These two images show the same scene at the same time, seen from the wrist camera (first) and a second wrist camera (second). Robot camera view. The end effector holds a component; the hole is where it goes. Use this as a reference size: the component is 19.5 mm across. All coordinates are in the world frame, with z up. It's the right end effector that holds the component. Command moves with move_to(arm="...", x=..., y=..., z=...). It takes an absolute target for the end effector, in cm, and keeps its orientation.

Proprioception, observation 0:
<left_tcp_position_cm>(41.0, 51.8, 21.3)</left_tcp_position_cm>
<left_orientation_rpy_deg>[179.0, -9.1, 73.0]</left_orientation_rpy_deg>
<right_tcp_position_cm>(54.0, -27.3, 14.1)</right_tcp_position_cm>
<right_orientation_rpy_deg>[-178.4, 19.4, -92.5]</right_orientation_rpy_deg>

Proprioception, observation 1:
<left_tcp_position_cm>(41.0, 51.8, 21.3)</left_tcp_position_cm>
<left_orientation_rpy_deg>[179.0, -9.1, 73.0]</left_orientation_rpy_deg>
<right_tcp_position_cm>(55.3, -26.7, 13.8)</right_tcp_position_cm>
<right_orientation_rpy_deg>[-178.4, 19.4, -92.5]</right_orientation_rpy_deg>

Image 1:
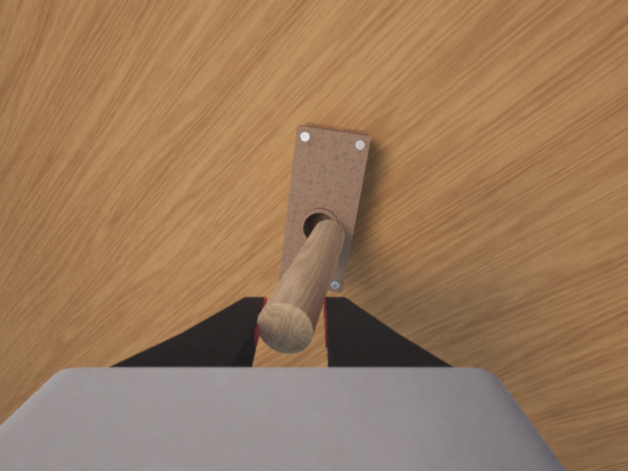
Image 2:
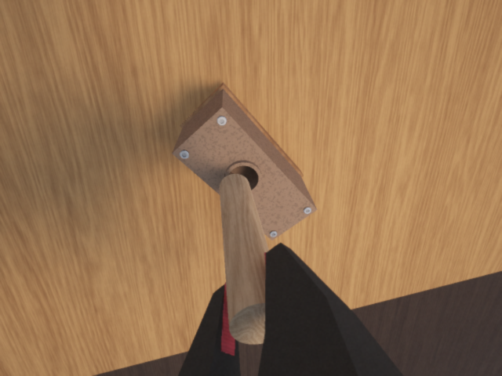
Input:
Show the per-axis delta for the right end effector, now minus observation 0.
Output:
(1.3, 0.6, -0.3)
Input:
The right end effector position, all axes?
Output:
(55.3, -26.7, 13.8)
